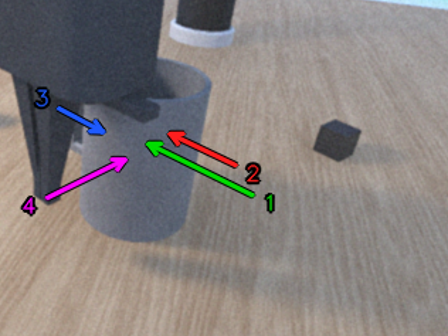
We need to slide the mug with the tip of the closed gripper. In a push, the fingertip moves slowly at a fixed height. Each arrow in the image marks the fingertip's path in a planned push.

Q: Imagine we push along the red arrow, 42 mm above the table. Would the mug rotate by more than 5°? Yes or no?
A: Yes
